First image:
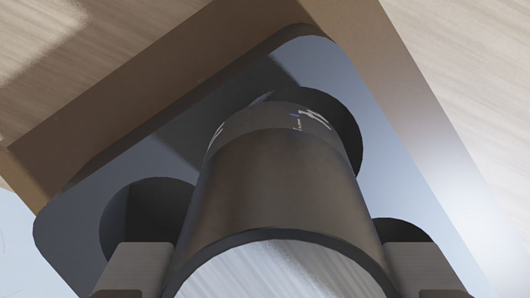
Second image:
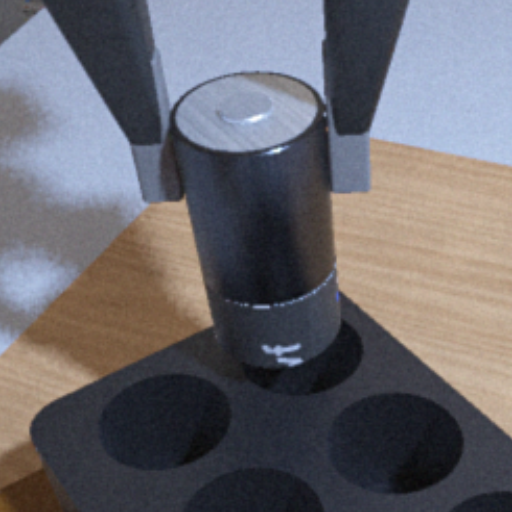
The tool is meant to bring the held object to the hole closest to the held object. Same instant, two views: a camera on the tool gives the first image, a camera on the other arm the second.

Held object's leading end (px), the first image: [275, 169]
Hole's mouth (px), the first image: [295, 153]
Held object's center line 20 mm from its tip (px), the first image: [276, 206]
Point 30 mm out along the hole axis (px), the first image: [303, 198]
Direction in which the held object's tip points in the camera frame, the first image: [0.01, -0.33, 0.94]
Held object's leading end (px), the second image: [277, 323]
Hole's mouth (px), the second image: [300, 351]
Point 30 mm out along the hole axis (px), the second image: [291, 261]
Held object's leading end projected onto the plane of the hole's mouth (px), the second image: [281, 353]
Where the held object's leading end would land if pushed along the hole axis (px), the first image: [275, 155]
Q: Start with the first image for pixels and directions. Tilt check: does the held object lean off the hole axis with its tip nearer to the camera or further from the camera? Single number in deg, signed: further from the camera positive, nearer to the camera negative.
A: -2
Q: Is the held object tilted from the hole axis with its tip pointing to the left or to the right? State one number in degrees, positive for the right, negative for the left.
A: 1
